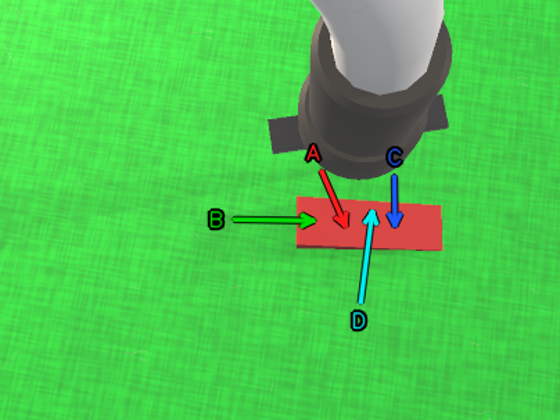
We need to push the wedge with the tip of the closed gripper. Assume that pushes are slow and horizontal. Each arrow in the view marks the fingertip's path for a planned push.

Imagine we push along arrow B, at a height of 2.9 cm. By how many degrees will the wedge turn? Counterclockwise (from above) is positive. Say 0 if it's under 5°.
0
